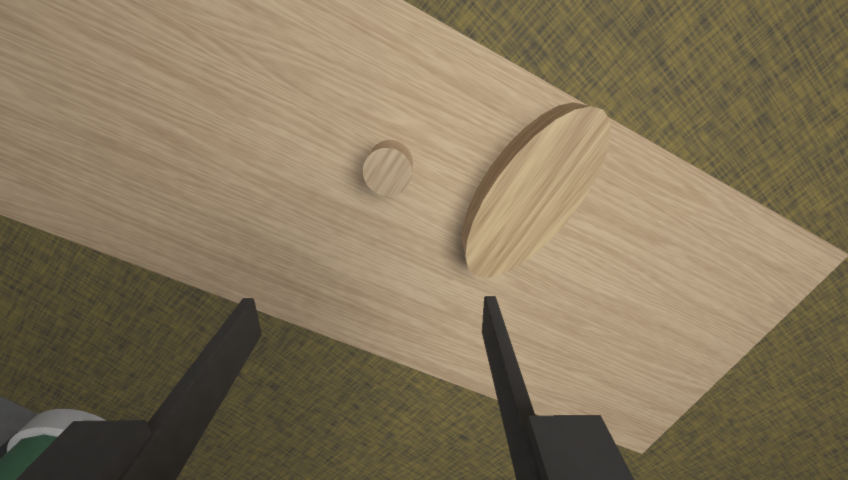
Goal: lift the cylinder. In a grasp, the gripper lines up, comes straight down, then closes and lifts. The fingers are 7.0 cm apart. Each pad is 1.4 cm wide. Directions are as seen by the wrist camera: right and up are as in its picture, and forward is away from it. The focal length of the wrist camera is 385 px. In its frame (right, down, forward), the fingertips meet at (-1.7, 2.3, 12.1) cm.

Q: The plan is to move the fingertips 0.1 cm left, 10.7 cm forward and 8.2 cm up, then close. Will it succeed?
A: No

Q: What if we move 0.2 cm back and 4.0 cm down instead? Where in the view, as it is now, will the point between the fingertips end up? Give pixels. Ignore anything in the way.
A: (370, 443)

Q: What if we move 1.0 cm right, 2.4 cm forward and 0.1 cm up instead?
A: (407, 300)

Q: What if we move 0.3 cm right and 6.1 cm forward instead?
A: (394, 289)

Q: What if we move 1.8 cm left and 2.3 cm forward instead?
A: (330, 302)
